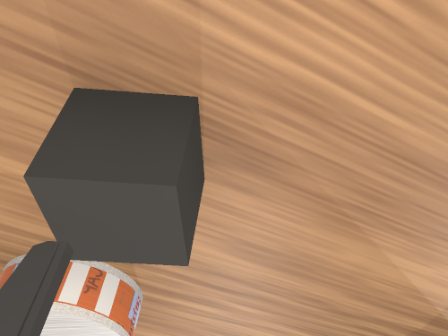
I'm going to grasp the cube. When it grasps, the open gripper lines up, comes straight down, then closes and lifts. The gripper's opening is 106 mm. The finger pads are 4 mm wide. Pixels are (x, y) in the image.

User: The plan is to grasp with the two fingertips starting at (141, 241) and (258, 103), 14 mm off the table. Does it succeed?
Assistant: No
